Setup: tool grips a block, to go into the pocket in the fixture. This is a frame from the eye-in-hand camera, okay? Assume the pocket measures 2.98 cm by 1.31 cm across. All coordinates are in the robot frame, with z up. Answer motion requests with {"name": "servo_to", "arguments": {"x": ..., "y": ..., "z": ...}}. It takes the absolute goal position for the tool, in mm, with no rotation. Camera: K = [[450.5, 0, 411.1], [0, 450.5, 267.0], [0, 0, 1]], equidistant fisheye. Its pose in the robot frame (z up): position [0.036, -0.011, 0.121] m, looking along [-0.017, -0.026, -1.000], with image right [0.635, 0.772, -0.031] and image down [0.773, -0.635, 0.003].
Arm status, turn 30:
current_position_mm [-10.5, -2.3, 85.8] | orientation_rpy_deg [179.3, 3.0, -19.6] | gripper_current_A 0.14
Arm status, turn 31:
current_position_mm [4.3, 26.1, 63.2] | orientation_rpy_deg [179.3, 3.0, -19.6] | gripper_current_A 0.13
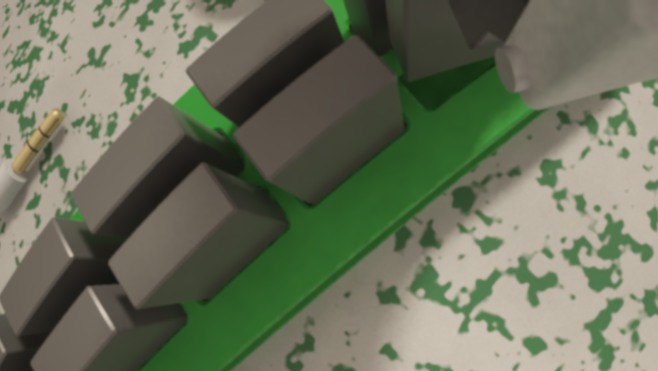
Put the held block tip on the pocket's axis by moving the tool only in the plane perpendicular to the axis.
{"name": "servo_to", "arguments": {"x": 4.5, "y": 26.7, "z": 63.2}}
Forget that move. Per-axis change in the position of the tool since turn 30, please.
[14.8, 28.4, -22.6]
